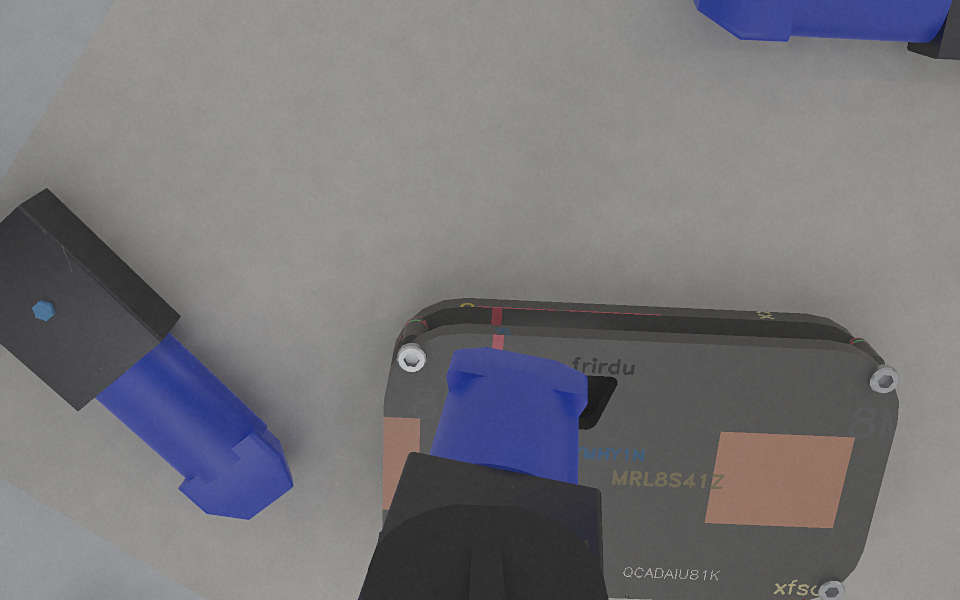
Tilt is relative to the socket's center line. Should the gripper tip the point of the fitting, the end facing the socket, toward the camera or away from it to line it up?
Toward the camera

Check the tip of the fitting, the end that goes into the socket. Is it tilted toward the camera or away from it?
Away from it

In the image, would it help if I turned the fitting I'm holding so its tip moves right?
No

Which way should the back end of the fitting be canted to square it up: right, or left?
It should be canted right.

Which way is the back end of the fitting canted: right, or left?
It's canted left.

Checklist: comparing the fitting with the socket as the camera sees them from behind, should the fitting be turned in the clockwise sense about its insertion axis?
No

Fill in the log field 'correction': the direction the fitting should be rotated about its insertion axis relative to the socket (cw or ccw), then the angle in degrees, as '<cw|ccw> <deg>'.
ccw 6.4

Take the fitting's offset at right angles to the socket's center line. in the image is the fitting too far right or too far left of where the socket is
too far left

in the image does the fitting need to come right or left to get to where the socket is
right

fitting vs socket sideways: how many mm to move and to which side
6.6 mm, right

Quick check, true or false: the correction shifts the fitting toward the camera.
False

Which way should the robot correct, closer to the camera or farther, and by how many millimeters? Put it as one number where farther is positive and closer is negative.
+15.4 mm

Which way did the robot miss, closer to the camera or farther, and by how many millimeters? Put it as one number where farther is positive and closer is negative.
-15.4 mm
